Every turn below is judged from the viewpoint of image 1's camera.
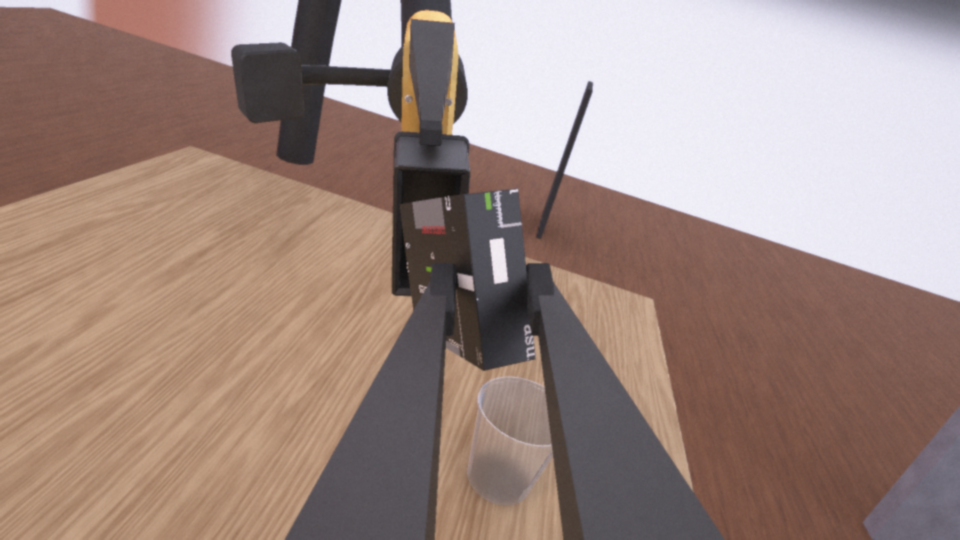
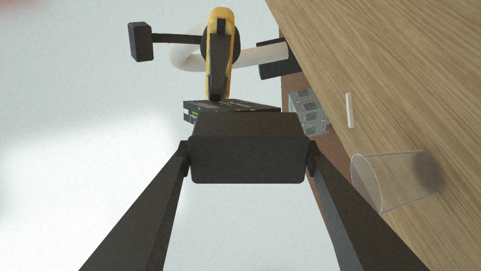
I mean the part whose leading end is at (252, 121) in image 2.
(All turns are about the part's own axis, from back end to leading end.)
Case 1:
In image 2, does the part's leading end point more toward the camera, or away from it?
Toward
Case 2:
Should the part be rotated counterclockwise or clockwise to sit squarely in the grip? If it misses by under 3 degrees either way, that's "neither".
Clockwise
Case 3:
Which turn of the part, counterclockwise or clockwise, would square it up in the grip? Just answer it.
Clockwise
